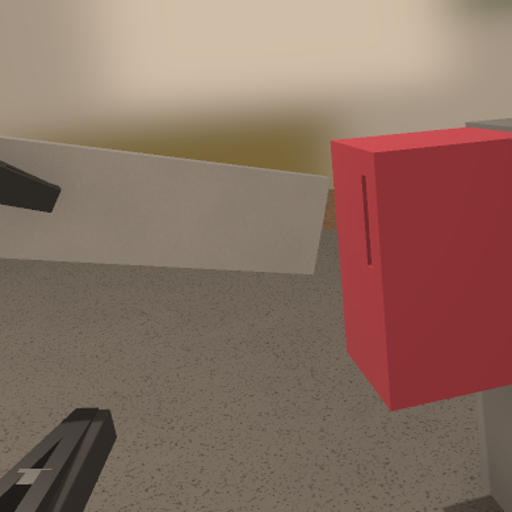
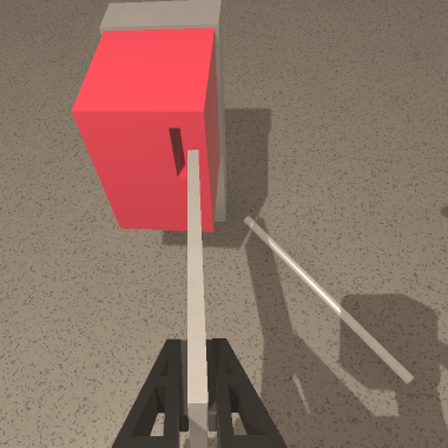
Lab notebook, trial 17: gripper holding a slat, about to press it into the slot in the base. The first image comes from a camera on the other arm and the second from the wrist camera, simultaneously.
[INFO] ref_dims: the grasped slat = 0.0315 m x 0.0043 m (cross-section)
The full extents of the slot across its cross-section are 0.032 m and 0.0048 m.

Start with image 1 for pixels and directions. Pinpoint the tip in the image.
(320, 225)
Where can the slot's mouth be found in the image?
(366, 221)
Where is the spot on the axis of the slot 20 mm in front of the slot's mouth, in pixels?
(309, 229)
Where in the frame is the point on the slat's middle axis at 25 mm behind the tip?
(244, 218)
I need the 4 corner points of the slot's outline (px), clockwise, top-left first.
(361, 174), (365, 176), (372, 268), (367, 265)
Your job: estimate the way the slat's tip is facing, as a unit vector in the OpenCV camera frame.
[0.89, 0.10, 0.44]
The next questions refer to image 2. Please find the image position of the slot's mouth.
(178, 154)
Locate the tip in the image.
(193, 182)
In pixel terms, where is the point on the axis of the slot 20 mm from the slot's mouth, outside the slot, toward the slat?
(172, 189)
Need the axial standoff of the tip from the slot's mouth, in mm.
18.2
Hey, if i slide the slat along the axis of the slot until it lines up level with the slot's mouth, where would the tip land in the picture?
(197, 150)
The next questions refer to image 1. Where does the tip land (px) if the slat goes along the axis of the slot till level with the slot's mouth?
(374, 218)
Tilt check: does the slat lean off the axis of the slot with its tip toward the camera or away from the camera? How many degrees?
11 degrees away
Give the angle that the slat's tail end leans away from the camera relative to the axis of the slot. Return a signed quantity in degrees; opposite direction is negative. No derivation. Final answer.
-11
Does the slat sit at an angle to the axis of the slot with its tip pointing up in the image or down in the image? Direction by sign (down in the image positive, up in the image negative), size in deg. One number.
12
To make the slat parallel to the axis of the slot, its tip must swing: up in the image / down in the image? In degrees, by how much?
12 degrees up
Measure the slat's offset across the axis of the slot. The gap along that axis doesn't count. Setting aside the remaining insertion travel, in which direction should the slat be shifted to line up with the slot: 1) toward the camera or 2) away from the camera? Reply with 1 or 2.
2
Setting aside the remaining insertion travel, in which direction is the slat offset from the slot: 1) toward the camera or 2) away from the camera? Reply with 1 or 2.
1
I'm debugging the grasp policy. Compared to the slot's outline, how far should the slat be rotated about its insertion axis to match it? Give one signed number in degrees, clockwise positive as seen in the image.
-3°
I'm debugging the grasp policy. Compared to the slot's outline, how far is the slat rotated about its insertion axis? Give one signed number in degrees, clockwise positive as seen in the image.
3°
